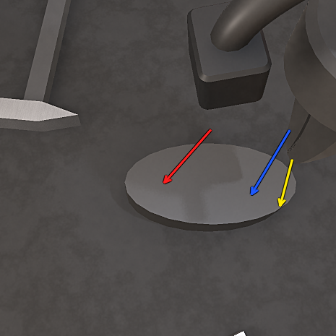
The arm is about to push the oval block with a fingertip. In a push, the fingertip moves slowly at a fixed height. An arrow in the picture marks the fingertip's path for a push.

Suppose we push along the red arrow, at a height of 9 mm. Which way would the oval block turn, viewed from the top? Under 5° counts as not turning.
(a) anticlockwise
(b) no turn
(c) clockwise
a
